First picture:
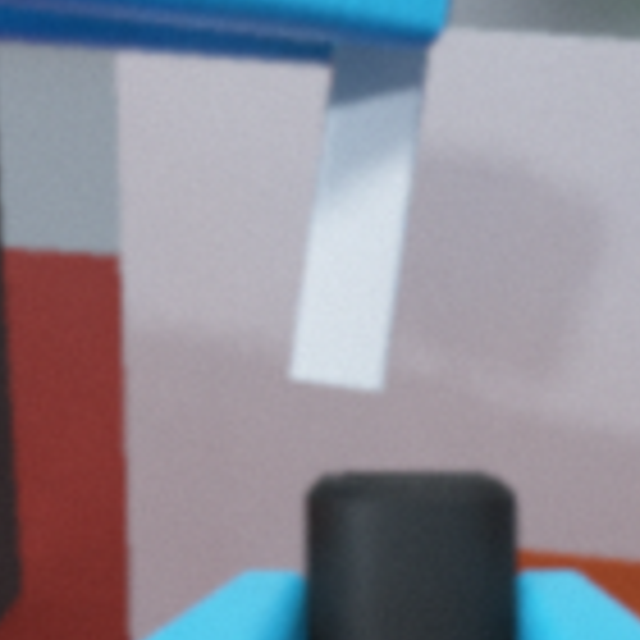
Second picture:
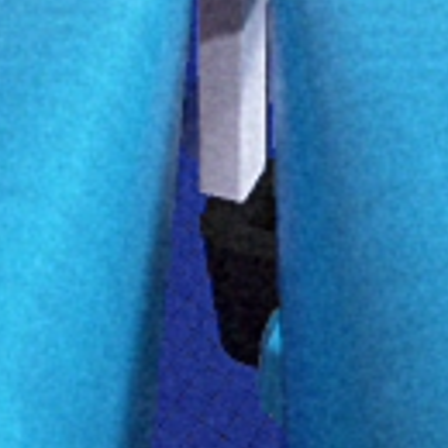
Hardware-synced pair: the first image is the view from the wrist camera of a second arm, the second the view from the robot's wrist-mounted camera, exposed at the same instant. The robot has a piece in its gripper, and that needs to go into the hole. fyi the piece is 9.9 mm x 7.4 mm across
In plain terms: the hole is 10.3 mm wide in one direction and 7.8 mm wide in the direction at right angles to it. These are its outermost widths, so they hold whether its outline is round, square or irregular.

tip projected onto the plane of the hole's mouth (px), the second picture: [239, 228]
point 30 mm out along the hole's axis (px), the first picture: [387, 188]
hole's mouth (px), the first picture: [392, 474]
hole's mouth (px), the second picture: [281, 207]
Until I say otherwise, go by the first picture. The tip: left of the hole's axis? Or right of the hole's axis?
left
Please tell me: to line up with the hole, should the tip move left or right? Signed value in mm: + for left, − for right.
-5.9
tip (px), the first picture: [335, 382]
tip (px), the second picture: [232, 177]
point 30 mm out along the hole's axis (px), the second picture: [260, 50]
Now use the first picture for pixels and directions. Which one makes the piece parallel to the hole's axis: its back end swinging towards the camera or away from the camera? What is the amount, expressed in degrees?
3° away
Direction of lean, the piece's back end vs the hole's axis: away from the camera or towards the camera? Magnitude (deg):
3° towards
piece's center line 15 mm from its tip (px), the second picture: [231, 90]
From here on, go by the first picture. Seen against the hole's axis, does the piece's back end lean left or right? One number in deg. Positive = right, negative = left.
9
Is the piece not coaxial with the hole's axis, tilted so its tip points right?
no
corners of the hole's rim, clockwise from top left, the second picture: [270, 180], [315, 189], [292, 236], [246, 225]
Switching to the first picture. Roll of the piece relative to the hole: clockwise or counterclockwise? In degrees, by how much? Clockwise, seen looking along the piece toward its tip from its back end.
3° counterclockwise
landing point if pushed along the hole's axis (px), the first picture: [337, 474]
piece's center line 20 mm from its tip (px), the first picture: [361, 196]
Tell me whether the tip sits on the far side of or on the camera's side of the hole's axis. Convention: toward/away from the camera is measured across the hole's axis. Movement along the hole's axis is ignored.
far side
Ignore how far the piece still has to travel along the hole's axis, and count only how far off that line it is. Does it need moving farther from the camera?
No.
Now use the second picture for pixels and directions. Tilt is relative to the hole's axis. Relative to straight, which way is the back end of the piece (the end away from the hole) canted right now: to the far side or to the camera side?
Far side
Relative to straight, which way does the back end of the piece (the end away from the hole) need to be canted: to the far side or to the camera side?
Camera side
